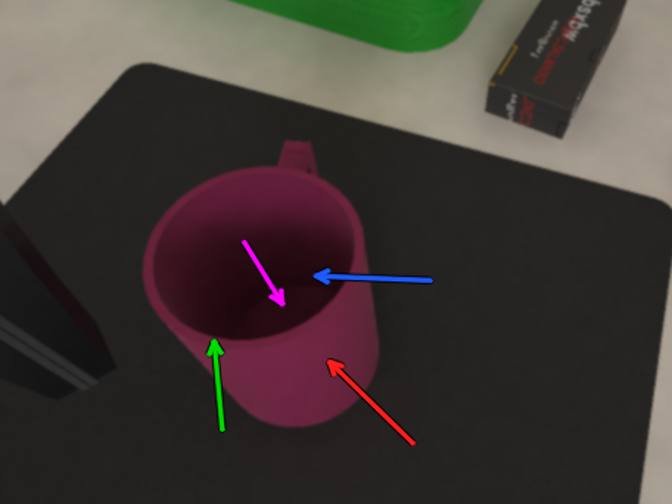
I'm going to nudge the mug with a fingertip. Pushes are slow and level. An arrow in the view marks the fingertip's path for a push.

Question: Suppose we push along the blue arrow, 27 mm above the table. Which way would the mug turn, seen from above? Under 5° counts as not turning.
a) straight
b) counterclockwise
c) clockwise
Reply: b
